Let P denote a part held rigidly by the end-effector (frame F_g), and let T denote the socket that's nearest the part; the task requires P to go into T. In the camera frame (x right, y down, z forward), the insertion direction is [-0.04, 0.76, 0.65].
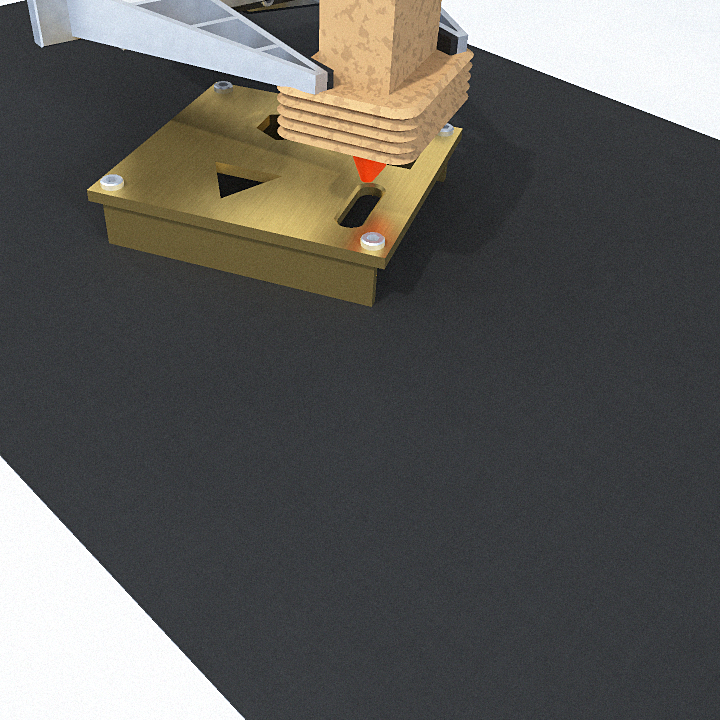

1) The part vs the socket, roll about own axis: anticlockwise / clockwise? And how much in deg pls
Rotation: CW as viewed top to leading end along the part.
4 degrees clockwise
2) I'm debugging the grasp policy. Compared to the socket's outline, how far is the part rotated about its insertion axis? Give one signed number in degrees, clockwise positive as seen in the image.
4°
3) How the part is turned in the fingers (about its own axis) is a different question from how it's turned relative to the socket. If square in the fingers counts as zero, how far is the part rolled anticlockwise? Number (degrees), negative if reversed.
+28
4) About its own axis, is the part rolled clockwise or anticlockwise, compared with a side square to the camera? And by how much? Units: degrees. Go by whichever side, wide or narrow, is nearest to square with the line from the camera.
21 degrees clockwise
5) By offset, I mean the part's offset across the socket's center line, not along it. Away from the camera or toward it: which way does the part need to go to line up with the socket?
toward
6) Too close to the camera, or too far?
Too far.
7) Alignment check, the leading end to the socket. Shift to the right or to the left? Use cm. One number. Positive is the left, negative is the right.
+0.3
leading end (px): [373, 172]
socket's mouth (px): [360, 204]
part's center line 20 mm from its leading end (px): [377, 109]
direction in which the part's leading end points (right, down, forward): [-0.04, 0.76, 0.65]
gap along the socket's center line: 0.8 cm
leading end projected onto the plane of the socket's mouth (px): [371, 196]
